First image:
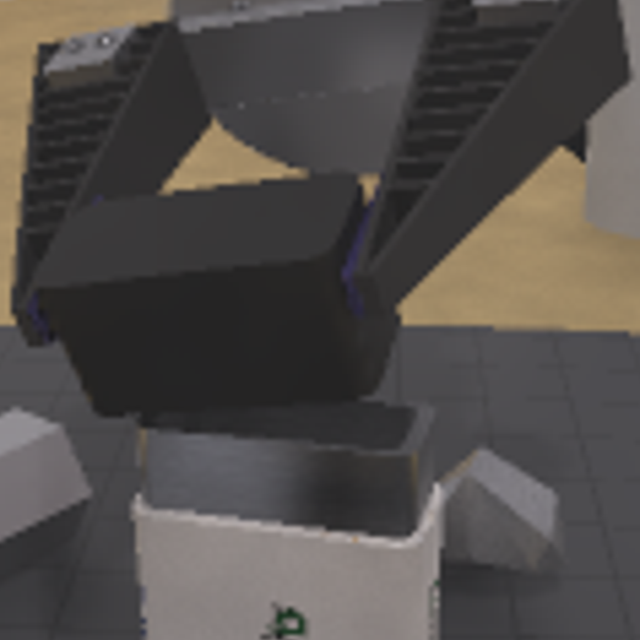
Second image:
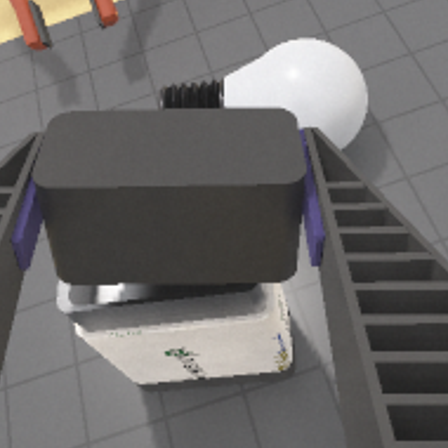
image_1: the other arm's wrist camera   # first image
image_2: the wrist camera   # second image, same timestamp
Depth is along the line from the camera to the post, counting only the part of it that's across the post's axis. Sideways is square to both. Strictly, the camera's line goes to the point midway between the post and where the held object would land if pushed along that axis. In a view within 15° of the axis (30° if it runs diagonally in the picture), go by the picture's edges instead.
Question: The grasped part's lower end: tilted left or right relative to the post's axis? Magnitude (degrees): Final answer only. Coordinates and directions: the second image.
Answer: Left, 18°

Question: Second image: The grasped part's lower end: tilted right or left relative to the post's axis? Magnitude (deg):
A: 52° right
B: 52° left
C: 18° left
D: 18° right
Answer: C

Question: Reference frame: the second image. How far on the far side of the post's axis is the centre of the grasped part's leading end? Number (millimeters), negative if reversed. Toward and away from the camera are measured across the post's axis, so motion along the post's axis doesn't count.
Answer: -4

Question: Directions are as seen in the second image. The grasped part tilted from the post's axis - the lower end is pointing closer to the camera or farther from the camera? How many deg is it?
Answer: Closer, 11°
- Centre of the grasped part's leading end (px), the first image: [244, 362]
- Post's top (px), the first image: [287, 415]
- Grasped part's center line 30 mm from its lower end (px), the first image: [192, 228]
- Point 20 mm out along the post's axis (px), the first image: [285, 313]
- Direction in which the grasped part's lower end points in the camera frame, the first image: [0.23, 0.62, 0.75]
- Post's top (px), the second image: [155, 259]
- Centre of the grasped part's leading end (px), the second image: [176, 241]
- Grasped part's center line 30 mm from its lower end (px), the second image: [169, 144]
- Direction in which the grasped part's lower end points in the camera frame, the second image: [0.04, 0.79, 0.61]
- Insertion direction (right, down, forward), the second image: [0.23, 0.55, 0.80]
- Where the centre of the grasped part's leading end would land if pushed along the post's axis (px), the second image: [185, 257]
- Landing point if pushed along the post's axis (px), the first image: [245, 409]
